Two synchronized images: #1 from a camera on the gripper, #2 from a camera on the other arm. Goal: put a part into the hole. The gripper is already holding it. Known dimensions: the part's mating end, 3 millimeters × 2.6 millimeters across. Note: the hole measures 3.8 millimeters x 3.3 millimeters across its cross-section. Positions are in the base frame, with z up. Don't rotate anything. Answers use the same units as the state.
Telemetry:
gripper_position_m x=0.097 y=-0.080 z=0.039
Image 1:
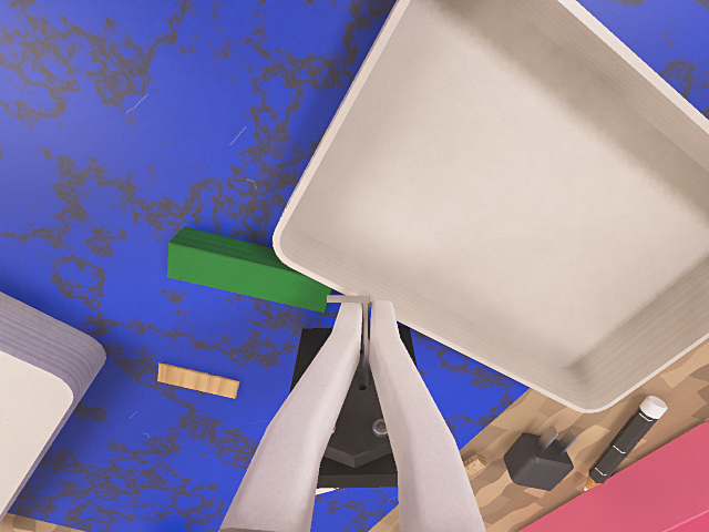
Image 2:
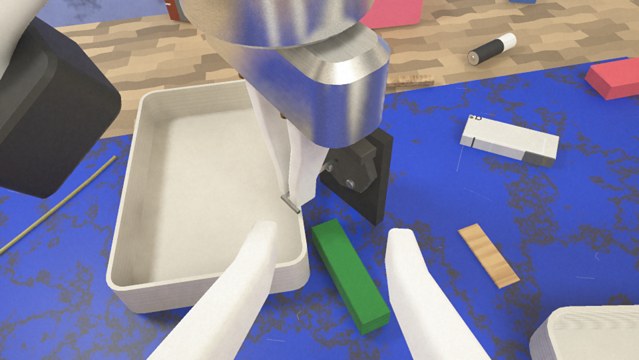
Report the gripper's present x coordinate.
0.097
